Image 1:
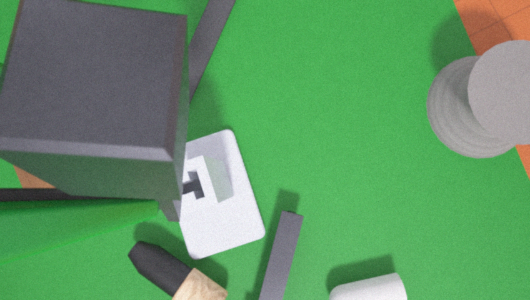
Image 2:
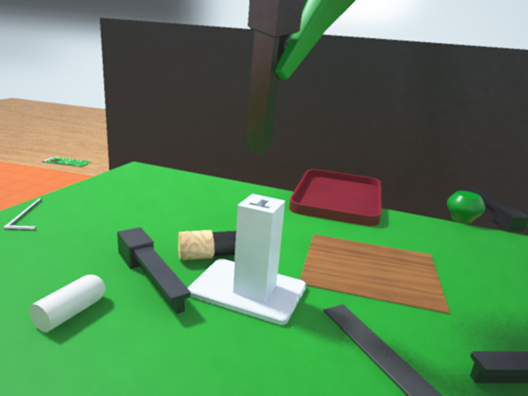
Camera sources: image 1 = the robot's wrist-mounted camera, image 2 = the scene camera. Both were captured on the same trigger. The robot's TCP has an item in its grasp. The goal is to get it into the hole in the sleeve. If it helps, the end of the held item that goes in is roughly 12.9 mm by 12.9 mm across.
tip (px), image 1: (162, 202)
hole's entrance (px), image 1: (186, 187)
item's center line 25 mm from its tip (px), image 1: (156, 189)
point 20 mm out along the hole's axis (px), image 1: (173, 188)
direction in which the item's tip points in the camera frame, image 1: [-0.18, 0.28, 0.94]
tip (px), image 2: (260, 147)
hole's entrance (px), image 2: (262, 202)
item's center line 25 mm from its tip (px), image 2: (264, 108)
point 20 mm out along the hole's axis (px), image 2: (264, 171)
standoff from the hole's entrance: 34.1 mm
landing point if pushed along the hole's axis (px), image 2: (256, 201)
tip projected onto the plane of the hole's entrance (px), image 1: (186, 196)
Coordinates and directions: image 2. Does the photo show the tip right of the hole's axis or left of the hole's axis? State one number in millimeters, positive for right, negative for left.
-3.4
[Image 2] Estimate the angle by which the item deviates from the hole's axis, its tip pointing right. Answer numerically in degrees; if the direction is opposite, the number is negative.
-2
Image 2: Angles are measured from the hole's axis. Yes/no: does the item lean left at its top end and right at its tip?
no
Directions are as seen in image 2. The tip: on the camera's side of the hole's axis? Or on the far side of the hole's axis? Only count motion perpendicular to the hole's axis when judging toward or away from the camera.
far side
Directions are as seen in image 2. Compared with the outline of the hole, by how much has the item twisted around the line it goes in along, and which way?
Clockwise, 21°.
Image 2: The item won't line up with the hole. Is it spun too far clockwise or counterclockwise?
It's spun 21° too far clockwise.
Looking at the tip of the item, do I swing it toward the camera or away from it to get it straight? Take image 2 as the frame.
Toward
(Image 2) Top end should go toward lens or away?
away
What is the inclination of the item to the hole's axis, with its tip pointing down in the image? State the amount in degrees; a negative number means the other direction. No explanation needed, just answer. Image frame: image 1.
+12
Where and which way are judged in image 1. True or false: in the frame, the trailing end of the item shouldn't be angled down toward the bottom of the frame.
False
